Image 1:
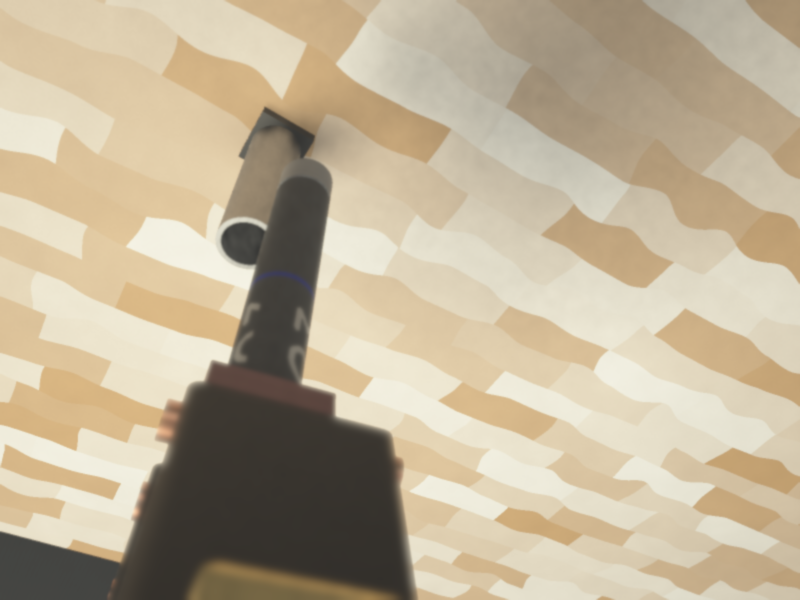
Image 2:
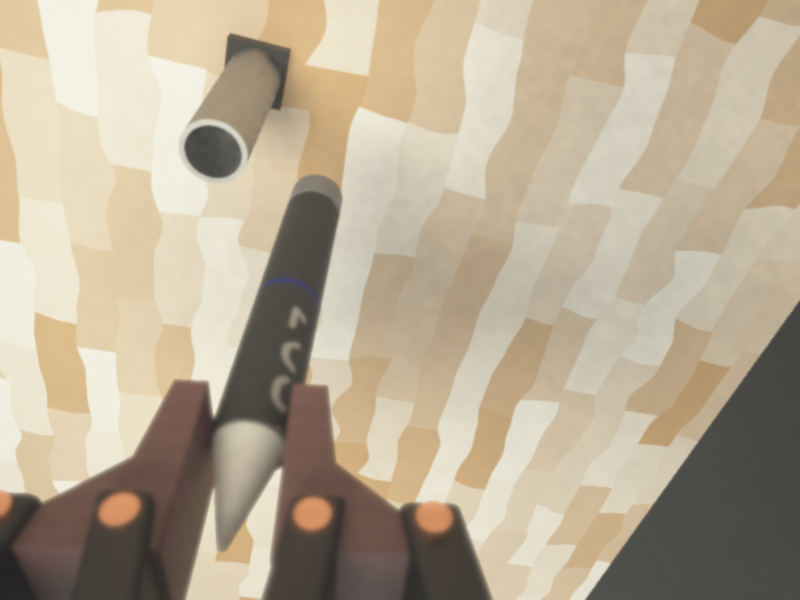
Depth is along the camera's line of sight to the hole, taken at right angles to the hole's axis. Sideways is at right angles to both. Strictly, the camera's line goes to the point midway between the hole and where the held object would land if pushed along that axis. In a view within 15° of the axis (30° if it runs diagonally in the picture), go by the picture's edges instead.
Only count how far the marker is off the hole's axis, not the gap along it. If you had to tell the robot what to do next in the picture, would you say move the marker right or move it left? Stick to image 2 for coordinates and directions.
I'd say move it left.
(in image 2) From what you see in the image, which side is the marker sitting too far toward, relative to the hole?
The right
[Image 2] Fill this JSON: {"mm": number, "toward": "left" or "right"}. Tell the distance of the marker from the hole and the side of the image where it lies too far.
{"mm": 28.6, "toward": "right"}
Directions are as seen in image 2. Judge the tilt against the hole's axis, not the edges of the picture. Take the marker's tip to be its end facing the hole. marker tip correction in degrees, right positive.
-2
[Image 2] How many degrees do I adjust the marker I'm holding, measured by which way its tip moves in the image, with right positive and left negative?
-2°
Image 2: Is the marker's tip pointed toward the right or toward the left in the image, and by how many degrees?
Toward the right, 2°
